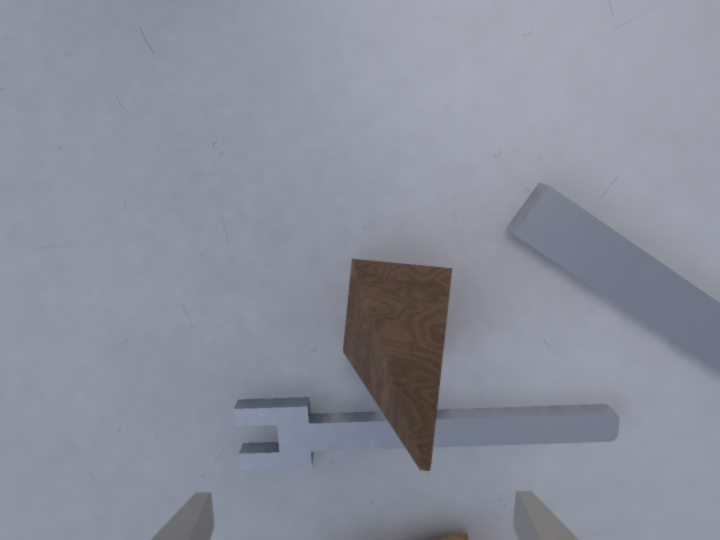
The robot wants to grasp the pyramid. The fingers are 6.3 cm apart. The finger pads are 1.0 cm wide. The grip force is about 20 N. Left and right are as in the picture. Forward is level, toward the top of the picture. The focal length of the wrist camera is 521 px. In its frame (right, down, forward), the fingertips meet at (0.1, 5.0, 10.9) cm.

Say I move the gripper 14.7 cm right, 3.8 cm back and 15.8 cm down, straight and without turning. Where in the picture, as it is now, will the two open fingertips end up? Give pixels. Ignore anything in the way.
(583, 354) and (704, 353)

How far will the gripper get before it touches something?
All the way
